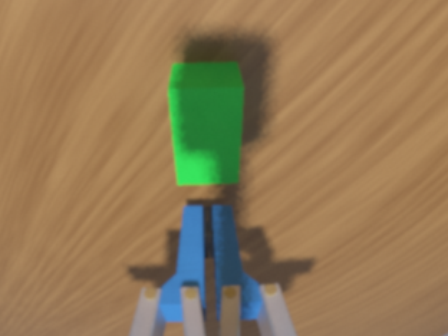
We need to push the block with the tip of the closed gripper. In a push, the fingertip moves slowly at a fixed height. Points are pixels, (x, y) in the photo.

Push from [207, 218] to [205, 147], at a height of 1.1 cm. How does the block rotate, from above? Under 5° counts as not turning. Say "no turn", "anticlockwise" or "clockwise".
no turn
